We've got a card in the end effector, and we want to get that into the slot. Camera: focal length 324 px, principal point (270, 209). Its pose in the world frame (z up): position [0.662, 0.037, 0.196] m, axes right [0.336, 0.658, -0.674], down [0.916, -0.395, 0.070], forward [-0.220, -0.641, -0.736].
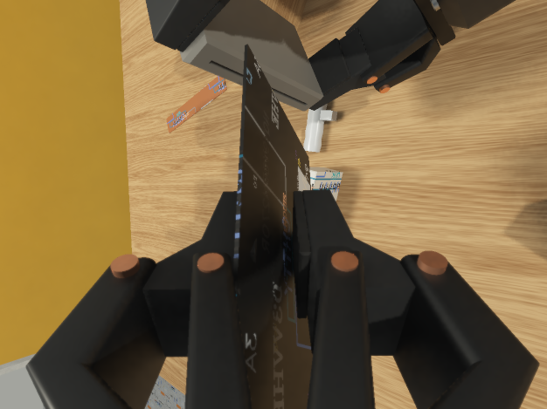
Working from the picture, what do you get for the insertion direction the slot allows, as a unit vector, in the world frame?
[-1.00, 0.00, -0.05]
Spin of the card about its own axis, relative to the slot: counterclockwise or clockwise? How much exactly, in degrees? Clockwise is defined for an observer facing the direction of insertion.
Clockwise, 21°
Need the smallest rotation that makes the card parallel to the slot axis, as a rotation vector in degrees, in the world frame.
[0, 21, 3]
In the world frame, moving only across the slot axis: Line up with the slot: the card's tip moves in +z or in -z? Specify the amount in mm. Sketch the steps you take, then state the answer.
Move right ≈ -2.5 mm, along [0.03, 0.83, -0.56]
Move away from the camera ≈ 10.7 mm, along [0.04, -0.56, -0.83]
z: -2.5 × -0.56 + 10.7 × -0.83 = -7.5 mm
So: -z, 7.5 mm
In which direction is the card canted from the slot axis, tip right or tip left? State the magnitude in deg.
Right, 14°
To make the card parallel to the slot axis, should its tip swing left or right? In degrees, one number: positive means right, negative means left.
-14
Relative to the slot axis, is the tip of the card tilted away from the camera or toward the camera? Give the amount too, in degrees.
Away, 16°
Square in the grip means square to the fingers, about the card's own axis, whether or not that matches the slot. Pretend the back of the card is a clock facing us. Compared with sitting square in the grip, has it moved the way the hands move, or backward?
It has moved backward, 22°.
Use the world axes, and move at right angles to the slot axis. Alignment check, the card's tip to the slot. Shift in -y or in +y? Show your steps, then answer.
Move right ≈ -2.5 mm, along [0.03, 0.83, -0.56]
Move away from the camera ≈ 10.7 mm, along [0.04, -0.56, -0.83]
y: -2.5 × 0.83 + 10.7 × -0.56 = -8.1 mm
So: -y
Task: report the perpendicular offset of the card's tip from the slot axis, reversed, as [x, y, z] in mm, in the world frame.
[0.4, -8.0, -7.5]
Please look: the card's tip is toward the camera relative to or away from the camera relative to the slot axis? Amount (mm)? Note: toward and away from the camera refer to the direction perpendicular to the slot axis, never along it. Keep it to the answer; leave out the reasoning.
Toward, 10.7 mm
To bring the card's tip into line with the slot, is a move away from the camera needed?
Yes
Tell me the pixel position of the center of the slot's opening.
(266, 87)
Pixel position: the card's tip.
(283, 112)
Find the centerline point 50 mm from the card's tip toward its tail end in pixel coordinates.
(287, 255)
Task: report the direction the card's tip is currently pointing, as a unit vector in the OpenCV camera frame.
[0.00, -0.89, 0.46]
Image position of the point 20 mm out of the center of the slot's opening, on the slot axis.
(282, 132)
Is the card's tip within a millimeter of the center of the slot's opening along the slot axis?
No
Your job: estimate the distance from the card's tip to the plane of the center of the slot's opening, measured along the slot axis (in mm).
18.7 mm
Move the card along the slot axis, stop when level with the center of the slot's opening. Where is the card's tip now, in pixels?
(266, 66)
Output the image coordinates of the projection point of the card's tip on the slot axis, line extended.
(281, 129)
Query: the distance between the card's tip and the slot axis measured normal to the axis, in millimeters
11.0 mm
